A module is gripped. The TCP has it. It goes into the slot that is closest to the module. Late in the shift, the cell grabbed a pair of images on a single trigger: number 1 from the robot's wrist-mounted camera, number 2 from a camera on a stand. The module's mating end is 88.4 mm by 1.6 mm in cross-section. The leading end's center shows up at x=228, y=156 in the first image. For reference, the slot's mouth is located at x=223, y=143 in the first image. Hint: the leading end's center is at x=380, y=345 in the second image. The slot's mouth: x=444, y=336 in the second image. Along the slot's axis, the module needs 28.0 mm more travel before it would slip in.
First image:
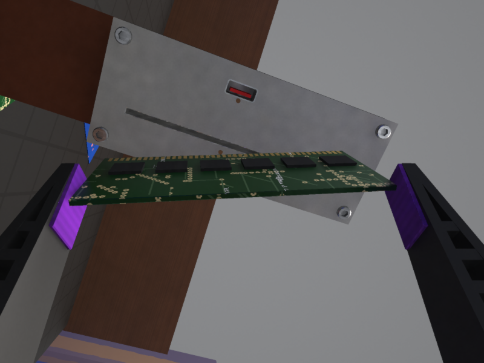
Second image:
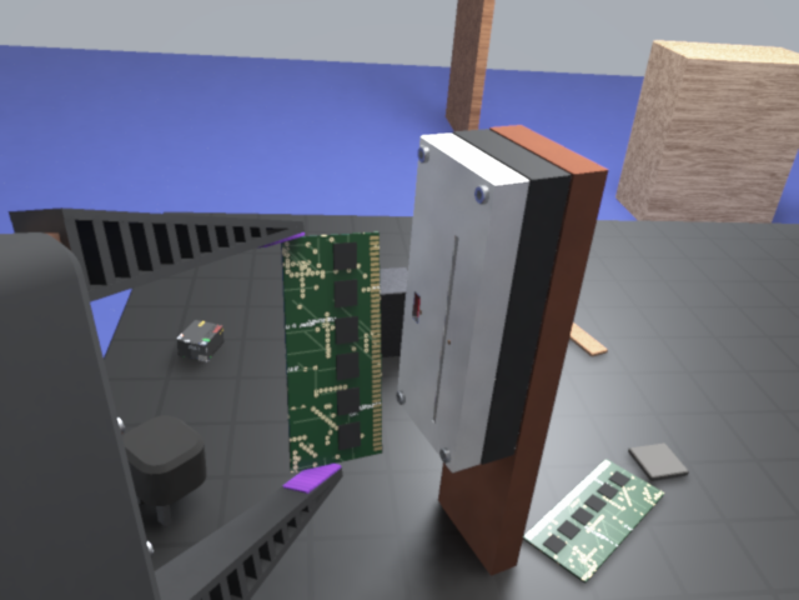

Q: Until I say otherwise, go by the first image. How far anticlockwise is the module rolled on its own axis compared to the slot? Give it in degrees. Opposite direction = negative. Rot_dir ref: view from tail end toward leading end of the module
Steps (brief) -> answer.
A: Across its leading end, its midline runs from x=111, y=160 to x=336, y=152
Matched to the slot, that would run from x=113, y=120 to x=326, y=186
So it's rolled about 19° anticlockwise
Answer: 19

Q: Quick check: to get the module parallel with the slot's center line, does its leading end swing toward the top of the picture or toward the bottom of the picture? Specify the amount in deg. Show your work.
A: Leading end at x=228, y=156
30 mm back along its center line: x=238, y=184
If it were straight, that would be at x=230, y=182
The difference has a component of 2.4 px toward the bottom of the picture
At about 3.27 px/mm, that's 2.4 / 3.27 = 0.7 mm
Its tail end leans asin(0.7 / 30) = 1° that way, so its leading end points toward the top of the picture
Answer: Down, 1°

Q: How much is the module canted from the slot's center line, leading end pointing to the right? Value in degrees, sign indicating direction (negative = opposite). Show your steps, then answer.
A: Leading end at x=228, y=156
30 mm back along its center line: x=238, y=184
If it were straight, that would be at x=230, y=182
The difference has a component of 8.4 px to the right
At about 3.45 px/mm, that's 8.4 / 3.45 = 2.4 mm
Its tail end leans asin(2.4 / 30) = 5° that way, so its leading end points to the left
Answer: -5
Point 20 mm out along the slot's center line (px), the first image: x=223, y=154
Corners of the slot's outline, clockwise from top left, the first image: x=129, y=109, x=311, y=170, x=309, y=174, x=128, y=114
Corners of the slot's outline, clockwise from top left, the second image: x=454, y=239, x=457, y=241, x=435, y=420, x=432, y=417
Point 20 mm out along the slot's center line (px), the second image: x=400, y=346
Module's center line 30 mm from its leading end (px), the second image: x=307, y=355
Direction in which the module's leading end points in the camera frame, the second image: [0.88, -0.10, 0.46]
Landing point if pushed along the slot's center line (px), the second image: x=442, y=332
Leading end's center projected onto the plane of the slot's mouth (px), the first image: x=227, y=140
